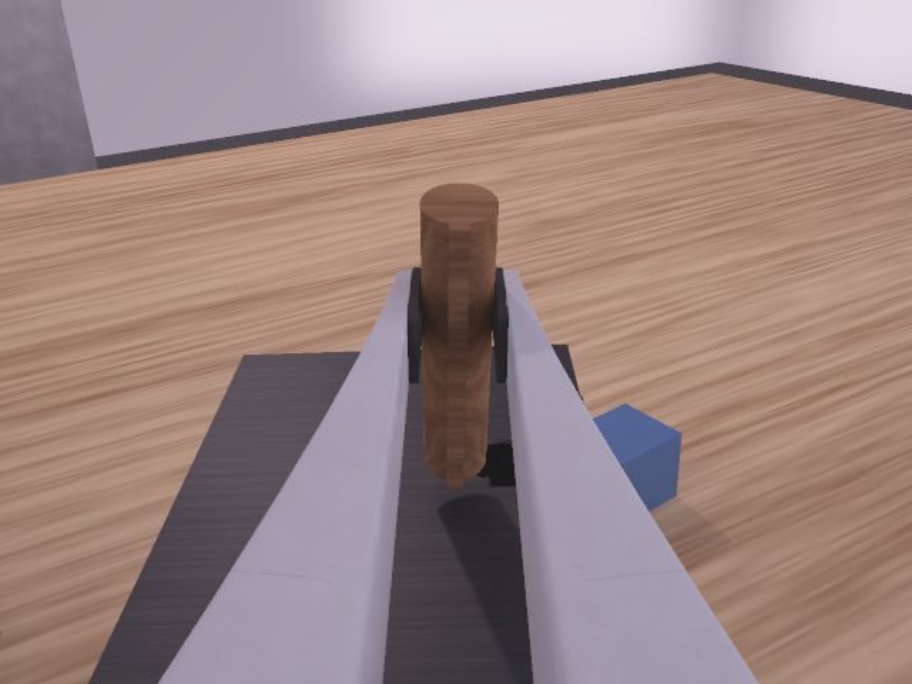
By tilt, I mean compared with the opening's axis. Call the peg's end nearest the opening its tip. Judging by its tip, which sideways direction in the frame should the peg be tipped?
Right
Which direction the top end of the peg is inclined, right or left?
It is inclined to the right.
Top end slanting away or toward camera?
toward
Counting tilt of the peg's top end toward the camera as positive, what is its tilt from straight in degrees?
14°
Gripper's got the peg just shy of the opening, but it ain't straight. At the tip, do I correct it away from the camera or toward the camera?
Toward
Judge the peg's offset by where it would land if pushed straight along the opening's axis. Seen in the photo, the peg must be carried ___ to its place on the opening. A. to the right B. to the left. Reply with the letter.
A
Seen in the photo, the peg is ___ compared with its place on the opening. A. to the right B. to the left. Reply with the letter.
B
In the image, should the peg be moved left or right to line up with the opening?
Right
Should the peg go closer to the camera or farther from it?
Farther
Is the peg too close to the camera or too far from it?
Too close
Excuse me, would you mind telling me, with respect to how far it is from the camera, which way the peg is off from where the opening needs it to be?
Too near the camera
